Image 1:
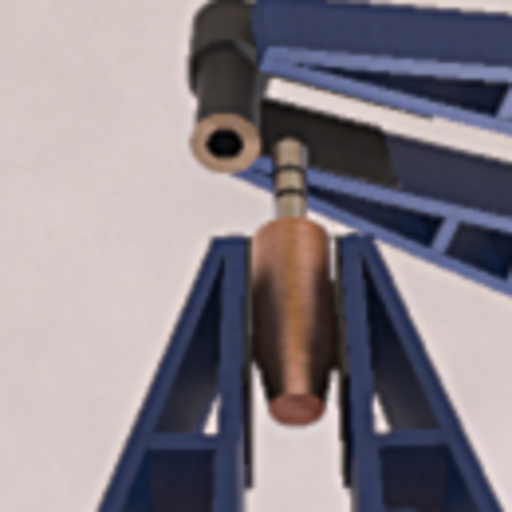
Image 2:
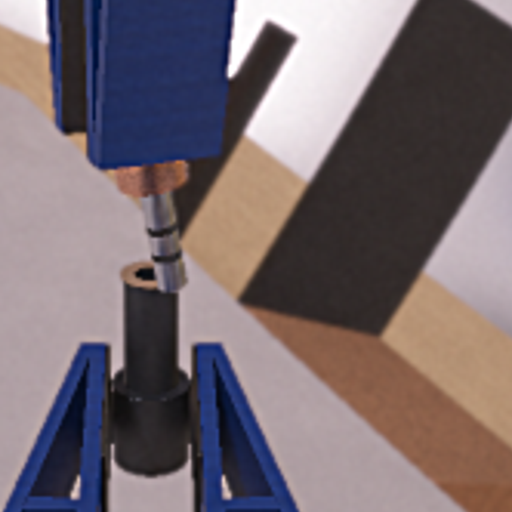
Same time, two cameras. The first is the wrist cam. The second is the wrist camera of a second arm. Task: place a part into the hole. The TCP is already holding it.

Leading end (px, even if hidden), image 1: (288, 149)
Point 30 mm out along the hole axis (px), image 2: (151, 31)
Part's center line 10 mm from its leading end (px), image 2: (158, 211)
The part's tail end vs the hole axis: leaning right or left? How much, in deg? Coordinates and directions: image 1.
1° right
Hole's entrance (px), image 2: (151, 274)
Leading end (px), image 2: (173, 287)
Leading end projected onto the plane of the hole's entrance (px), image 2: (173, 297)
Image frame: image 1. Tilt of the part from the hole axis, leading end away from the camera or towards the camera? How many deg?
11° towards
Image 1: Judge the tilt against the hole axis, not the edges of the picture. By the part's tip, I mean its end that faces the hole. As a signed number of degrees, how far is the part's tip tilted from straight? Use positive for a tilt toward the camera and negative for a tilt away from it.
+11°
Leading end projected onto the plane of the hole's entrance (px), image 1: (288, 142)
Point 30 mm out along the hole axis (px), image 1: (215, 315)
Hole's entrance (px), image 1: (224, 143)
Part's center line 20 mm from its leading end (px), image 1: (293, 288)
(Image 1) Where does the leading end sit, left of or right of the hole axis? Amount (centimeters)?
0.68 cm right
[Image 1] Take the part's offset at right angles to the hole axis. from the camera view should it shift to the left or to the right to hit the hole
to the left
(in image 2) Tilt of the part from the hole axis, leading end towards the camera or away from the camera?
Away
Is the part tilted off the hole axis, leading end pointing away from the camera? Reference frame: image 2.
Yes
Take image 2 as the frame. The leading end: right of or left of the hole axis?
Right
